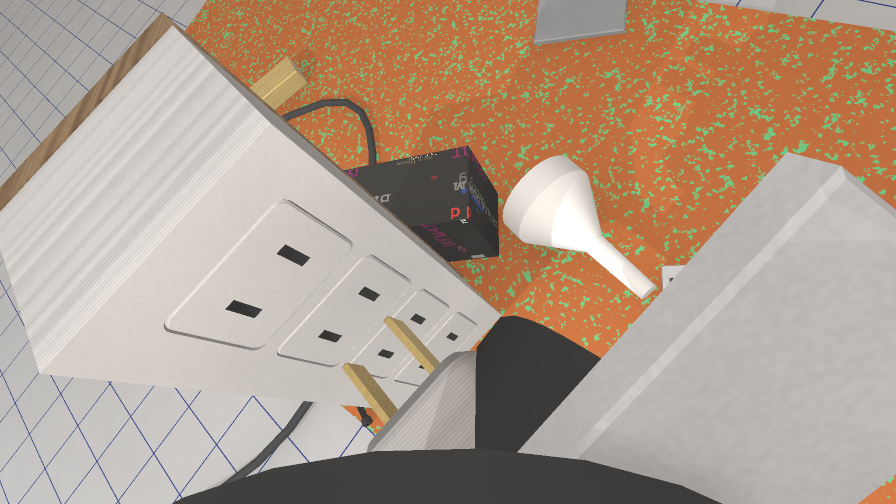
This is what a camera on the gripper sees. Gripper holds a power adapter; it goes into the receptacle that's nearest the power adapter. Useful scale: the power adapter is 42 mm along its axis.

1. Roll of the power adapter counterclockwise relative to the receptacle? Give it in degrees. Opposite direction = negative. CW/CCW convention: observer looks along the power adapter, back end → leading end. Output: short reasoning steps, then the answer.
Across its leading end, its midline runs from [349, 368] to [394, 317]
Matched to the receptacle, that would run from [349, 368] to [395, 317]
So it's rolled about 2° counterclockwise
Final answer: 2
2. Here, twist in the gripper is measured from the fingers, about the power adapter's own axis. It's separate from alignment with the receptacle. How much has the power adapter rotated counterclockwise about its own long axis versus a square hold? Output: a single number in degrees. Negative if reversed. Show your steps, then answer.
Across its leading end, its midline runs from [349, 368] to [394, 317]
Square in the fingers, that would run from [356, 368] to [389, 316]
So it's rolled about 17° clockwise
Final answer: -17
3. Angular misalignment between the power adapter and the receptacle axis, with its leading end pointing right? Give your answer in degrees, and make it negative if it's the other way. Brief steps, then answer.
Leading end at [372, 343]
20 mm back along its center line: [432, 416]
If it were straight, that would be at [432, 416]
The difference has a component of 0.0 px right
At about 5.51 px/mm, that's 0.0 / 5.51 = 0.0 mm
Its back end leans asin(0.0 / 20) = 0° that way
Final answer: 0
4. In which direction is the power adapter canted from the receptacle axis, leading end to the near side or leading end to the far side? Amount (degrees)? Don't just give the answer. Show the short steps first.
If it were straight, the power adapter would be seen about 62° from end-on
It's seen about 62° from end-on
Its back end leans 62 - 62 = 0°
Final answer: 0 degrees
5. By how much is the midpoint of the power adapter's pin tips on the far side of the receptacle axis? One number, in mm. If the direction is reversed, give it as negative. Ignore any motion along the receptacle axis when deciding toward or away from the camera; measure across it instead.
-2.1
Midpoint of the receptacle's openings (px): [349, 315]
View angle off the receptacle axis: 58 degrees
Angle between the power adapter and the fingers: 48 degrees
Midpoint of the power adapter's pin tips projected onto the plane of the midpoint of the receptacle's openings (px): [346, 311]
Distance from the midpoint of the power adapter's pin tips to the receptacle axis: 2.1 mm
